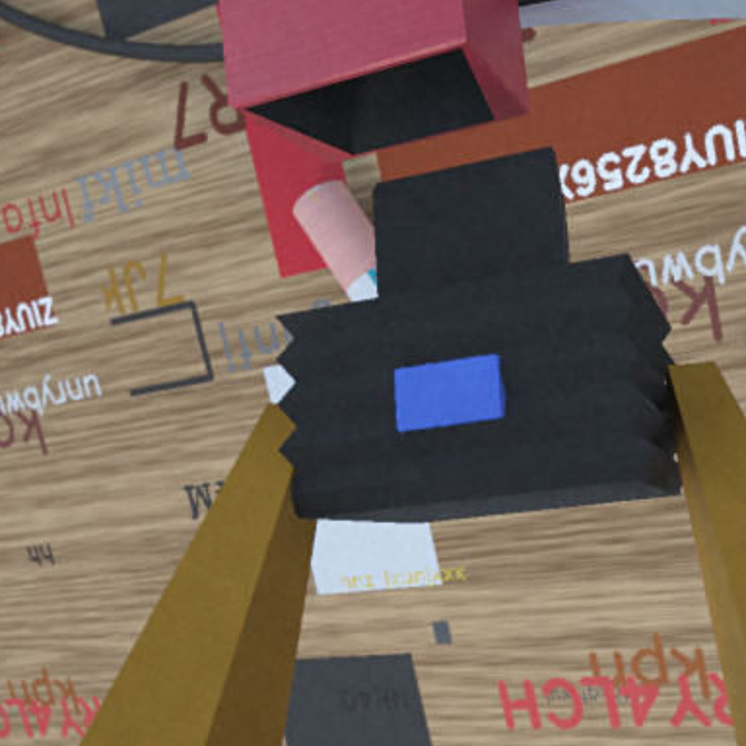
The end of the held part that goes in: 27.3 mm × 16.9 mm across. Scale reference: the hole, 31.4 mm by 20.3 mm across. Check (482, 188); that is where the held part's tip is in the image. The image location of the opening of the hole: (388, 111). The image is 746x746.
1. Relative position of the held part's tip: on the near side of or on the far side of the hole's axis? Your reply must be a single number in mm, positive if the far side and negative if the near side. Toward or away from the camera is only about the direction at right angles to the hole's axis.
8.6
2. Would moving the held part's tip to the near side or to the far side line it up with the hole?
Near side
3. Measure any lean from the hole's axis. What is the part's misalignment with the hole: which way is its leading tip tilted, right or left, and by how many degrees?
Right, 2 degrees
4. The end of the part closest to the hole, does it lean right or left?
It leans right.
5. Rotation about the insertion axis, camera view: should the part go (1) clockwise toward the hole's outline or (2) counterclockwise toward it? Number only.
2
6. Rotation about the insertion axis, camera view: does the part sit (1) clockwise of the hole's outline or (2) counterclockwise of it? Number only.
1
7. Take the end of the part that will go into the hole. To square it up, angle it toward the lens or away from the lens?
Toward the lens
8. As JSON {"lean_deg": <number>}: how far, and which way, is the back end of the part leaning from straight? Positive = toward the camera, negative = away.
{"lean_deg": 5}
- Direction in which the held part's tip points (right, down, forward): [-0.09, -0.98, 0.17]
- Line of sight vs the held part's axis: 64°
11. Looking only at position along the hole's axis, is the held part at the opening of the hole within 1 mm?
No
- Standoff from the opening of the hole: 8.6 mm
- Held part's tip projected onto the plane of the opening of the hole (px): (476, 132)
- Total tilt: 6°
